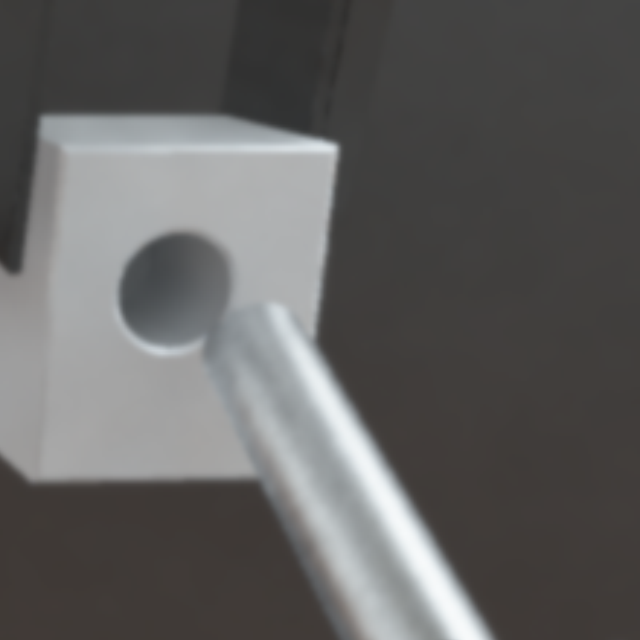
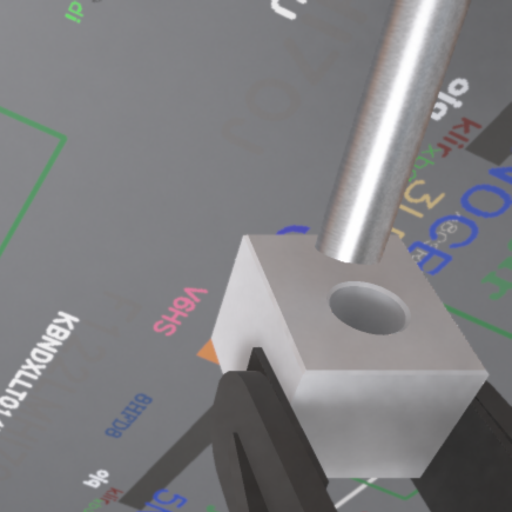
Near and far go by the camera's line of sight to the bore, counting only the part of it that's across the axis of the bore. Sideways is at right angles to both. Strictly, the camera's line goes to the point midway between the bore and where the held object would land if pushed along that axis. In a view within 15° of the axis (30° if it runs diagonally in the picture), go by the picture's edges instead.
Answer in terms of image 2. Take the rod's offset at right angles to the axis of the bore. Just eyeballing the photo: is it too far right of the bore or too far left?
It's too far left.

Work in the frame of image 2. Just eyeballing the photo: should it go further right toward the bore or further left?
It should go further right.

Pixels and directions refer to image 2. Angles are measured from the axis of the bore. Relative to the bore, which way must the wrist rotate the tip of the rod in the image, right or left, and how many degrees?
Left, 5 degrees

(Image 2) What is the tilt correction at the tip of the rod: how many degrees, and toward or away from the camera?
18° away from the camera

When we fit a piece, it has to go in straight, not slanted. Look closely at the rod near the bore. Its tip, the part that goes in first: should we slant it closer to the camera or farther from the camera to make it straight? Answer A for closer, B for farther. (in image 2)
B
